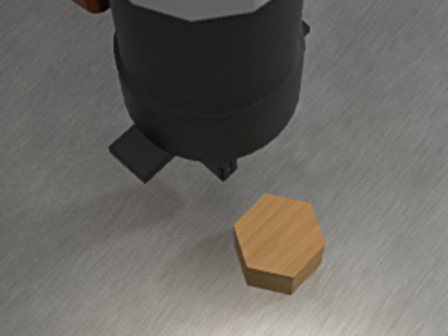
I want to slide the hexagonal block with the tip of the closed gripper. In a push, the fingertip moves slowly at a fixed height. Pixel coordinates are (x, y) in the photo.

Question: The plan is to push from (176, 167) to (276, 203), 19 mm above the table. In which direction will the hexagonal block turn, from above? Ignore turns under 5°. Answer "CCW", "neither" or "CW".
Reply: CW
